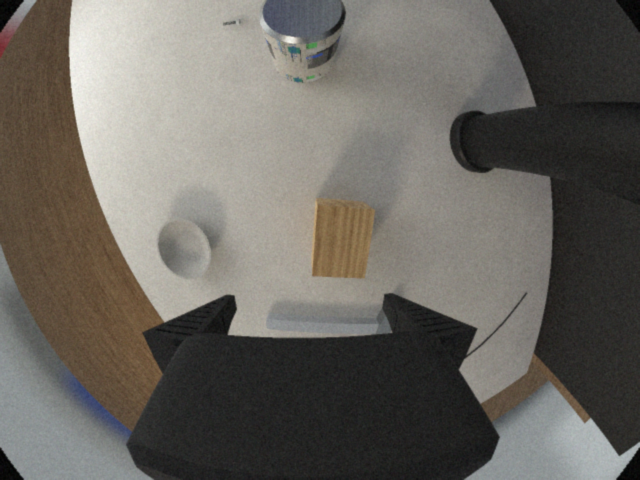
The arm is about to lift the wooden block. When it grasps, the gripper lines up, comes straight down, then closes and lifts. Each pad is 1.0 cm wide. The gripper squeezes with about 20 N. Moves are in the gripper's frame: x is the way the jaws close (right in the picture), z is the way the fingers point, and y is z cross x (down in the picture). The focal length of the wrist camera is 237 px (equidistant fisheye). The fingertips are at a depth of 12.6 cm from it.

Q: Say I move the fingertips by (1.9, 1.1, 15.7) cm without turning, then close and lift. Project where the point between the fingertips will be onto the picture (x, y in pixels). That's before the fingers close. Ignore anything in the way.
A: (324, 237)

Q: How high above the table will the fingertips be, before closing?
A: 2.5 cm

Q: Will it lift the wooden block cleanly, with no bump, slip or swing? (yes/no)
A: no
